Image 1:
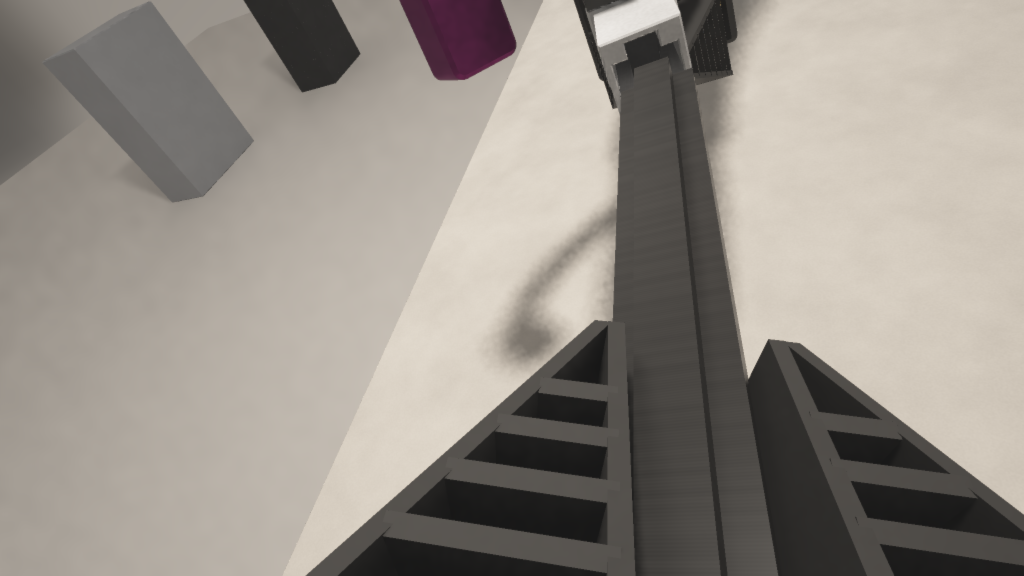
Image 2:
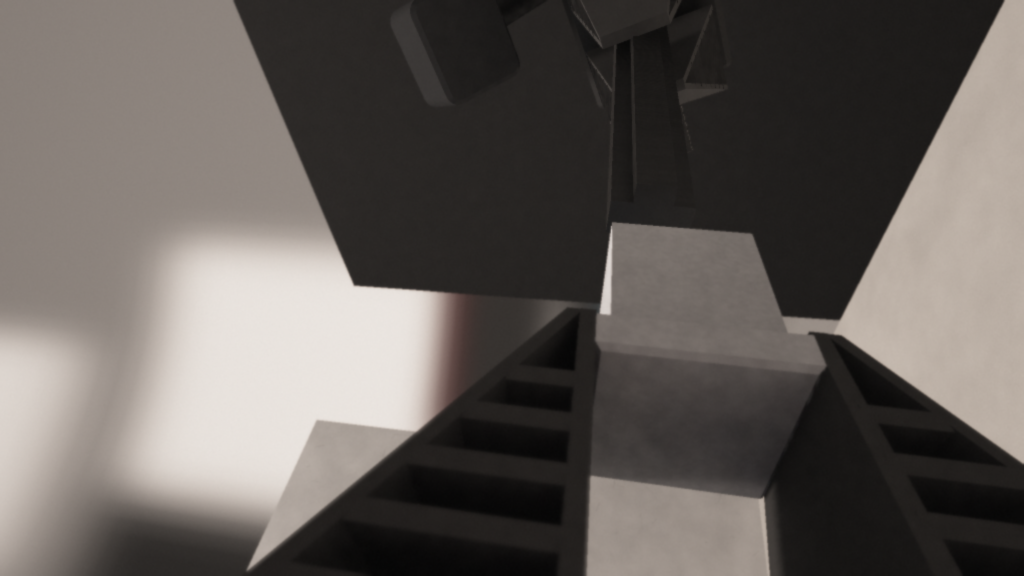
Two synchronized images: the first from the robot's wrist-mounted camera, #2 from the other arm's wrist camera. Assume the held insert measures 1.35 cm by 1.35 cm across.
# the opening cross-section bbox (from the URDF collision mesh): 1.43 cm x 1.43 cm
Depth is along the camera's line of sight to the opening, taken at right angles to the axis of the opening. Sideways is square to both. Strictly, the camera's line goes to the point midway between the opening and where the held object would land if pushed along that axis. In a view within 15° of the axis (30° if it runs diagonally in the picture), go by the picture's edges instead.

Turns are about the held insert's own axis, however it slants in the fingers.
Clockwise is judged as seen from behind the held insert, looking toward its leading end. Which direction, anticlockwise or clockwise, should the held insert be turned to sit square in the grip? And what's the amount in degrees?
clockwise, 24°

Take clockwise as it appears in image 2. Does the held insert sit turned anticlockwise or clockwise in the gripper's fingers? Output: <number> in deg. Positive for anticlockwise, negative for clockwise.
-24

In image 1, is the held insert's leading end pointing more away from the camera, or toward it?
away
